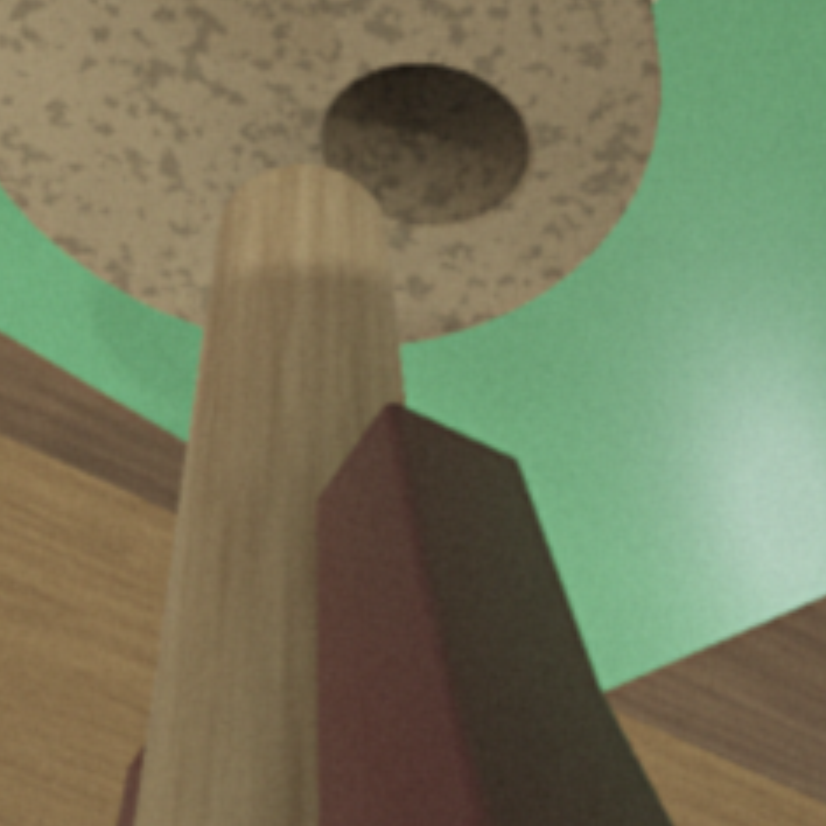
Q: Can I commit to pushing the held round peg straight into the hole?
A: No. Tilt the held round peg's rear end 7° to the left and 15° further from the camera, pivoting on its tip. Shift the held round peg 10.3 mm to the right and 6.4 mm nearer to the camera. Then slide it straight in.
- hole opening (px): [423, 151]
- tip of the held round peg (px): [302, 241]
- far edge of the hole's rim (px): [408, 227]
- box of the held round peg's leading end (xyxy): [216, 164, 387, 313]
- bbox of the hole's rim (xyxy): [319, 66, 529, 229]
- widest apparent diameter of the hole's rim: 211 px
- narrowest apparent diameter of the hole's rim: 162 px
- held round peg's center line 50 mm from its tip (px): [296, 649]
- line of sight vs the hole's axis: 39°
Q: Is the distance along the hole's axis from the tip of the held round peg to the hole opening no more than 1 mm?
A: no
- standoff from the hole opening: 9.0 mm
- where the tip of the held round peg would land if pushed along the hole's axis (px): [315, 181]
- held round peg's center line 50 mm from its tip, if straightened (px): [190, 758]
